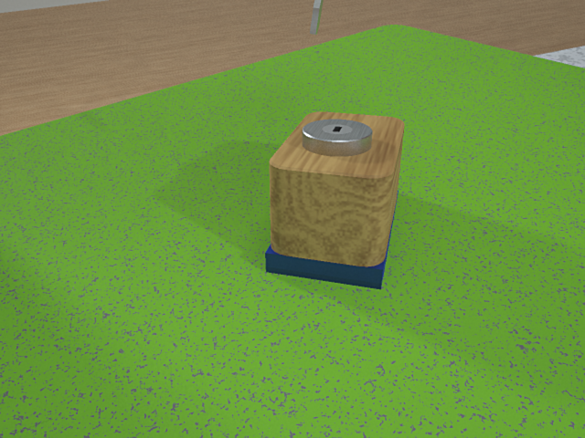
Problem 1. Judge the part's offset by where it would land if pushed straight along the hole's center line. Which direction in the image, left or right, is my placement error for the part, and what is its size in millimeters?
Left, 10.7 mm

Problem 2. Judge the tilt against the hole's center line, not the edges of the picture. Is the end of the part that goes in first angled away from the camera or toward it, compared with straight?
toward

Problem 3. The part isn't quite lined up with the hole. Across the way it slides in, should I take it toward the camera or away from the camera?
away

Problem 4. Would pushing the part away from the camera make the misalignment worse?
No

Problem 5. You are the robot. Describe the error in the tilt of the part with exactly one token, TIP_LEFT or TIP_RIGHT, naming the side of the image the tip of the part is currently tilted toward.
TIP_LEFT
